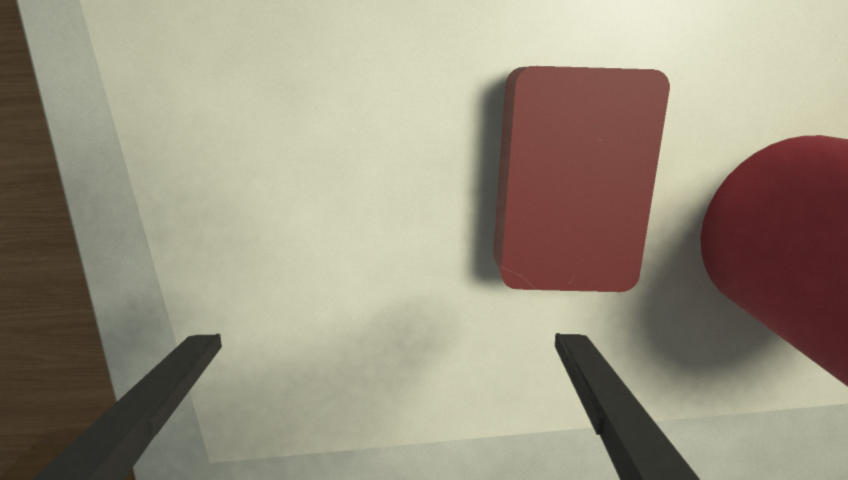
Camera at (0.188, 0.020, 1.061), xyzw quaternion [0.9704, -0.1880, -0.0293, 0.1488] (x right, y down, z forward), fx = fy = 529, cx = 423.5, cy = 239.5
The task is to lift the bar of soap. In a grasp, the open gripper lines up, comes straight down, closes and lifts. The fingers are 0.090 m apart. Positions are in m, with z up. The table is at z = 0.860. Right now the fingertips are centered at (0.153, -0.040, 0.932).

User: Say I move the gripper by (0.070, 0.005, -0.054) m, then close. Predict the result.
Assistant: It's held firmly, and lifts cleanly.

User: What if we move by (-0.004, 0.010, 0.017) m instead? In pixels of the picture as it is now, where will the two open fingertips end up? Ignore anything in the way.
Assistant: (158, 346) and (542, 346)

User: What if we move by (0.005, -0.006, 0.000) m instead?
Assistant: (248, 352) and (579, 351)

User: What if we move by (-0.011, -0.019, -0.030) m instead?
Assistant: (252, 355) and (519, 354)

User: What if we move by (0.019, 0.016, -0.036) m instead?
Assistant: (289, 226) and (568, 225)

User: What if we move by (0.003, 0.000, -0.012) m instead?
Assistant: (245, 317) and (555, 317)

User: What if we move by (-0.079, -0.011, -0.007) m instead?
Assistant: (17, 447) and (312, 446)
